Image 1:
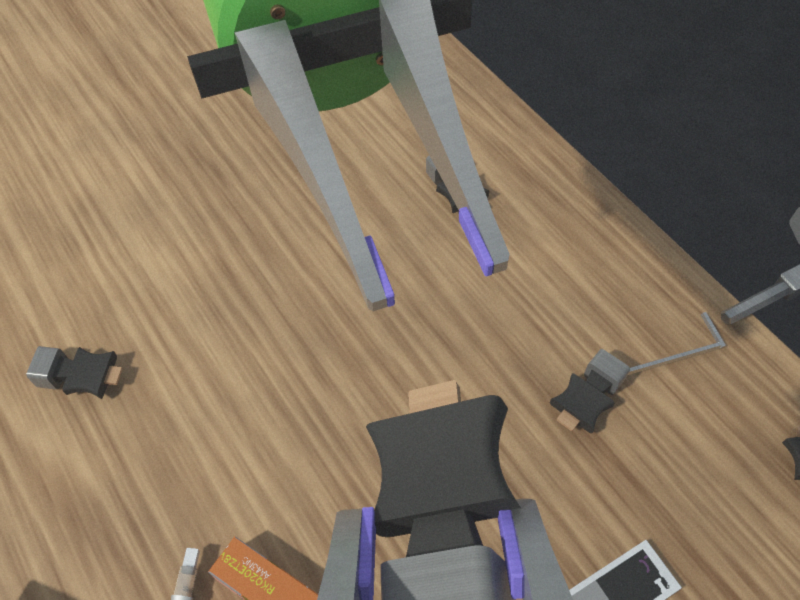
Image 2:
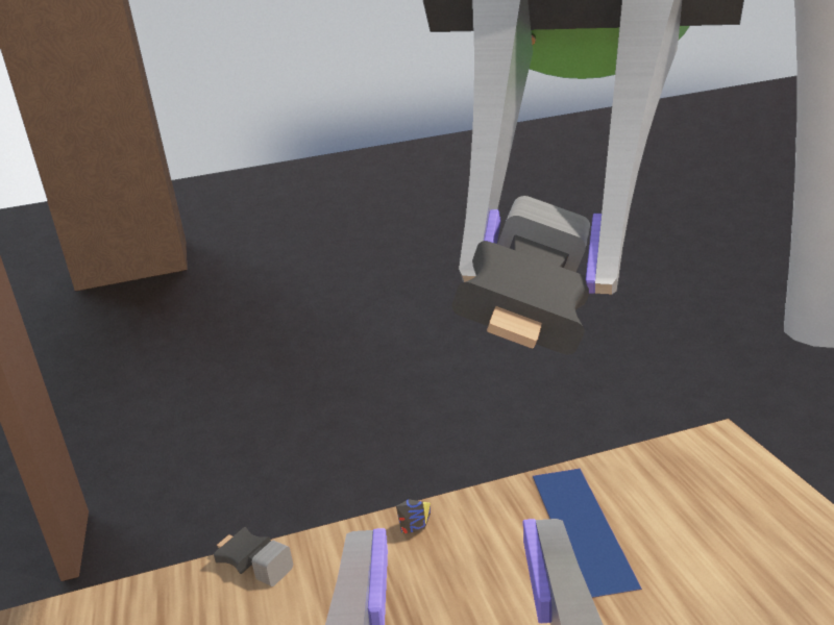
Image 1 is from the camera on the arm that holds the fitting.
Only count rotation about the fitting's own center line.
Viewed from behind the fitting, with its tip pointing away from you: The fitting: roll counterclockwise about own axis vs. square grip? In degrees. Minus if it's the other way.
+19

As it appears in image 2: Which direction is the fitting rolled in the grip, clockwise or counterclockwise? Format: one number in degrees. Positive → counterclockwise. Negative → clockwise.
-19

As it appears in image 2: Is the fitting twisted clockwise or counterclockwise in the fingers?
clockwise

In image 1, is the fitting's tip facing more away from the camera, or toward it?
away
